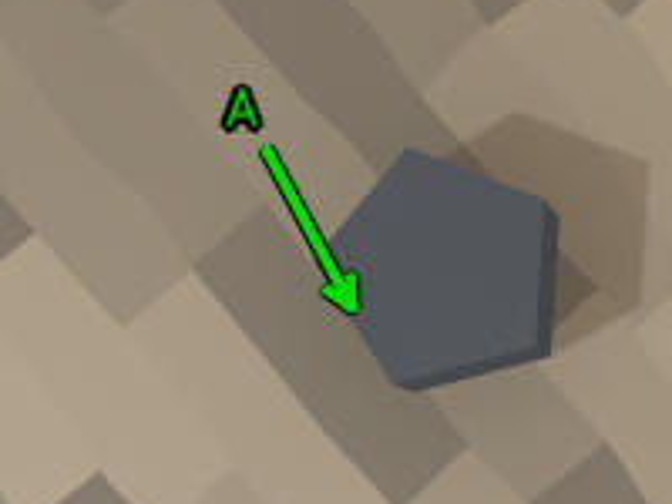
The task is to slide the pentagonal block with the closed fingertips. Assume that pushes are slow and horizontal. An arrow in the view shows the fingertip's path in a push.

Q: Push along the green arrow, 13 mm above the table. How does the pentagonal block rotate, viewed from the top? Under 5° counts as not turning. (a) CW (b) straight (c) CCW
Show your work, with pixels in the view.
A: The push goes from [267, 150] to [351, 307].
In the view, it goes mostly down.
The center of mass is at [448, 274].
The push's line passes left of the center of mass.
Pushing down, left of the center of mass, turns it counterclockwise.
Answer: c
